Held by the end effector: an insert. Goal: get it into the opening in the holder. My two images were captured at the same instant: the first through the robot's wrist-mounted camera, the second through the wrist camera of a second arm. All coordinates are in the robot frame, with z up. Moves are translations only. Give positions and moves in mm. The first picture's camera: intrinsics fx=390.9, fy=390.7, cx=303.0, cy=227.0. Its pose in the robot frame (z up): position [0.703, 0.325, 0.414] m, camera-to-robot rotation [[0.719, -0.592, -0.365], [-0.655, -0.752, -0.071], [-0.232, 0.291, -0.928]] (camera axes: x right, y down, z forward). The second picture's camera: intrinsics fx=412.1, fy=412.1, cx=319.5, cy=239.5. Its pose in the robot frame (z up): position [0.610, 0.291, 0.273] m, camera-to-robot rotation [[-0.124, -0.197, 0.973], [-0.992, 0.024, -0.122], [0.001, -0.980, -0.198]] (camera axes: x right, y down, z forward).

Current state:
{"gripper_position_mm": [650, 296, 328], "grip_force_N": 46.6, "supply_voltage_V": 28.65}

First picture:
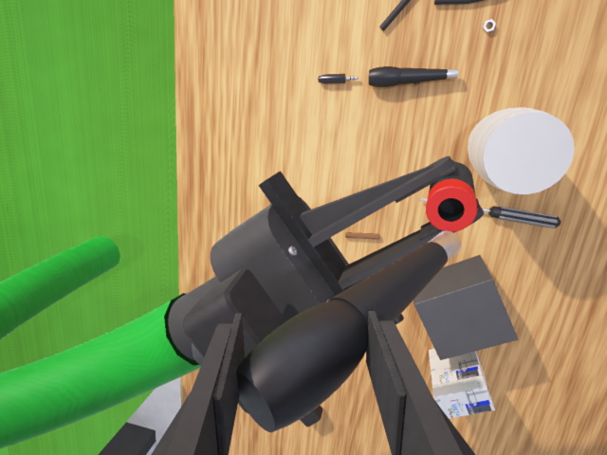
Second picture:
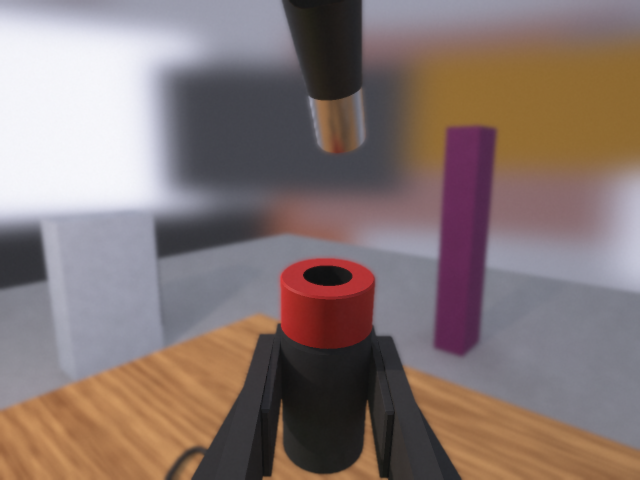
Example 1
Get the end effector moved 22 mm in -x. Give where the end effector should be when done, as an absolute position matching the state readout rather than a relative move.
[628, 296, 328]
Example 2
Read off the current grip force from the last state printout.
46.6 N
